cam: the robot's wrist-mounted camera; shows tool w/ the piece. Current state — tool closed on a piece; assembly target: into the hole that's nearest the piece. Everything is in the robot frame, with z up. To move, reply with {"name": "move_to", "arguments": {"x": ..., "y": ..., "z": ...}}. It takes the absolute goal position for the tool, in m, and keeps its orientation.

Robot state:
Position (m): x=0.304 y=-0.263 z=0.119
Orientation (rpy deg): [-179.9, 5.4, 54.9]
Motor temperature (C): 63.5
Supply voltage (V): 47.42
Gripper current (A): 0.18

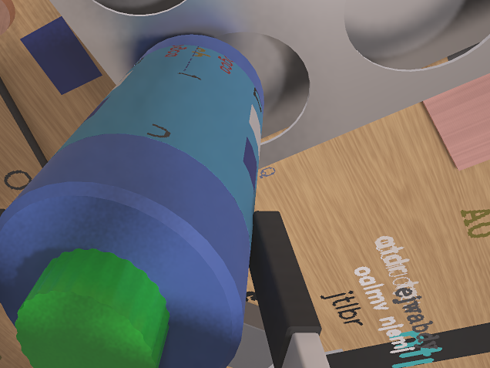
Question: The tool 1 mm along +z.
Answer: {"name": "move_to", "arguments": {"x": 0.304, "y": -0.263, "z": 0.120}}
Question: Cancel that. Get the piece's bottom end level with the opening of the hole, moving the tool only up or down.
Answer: {"name": "move_to", "arguments": {"x": 0.304, "y": -0.263, "z": 0.112}}
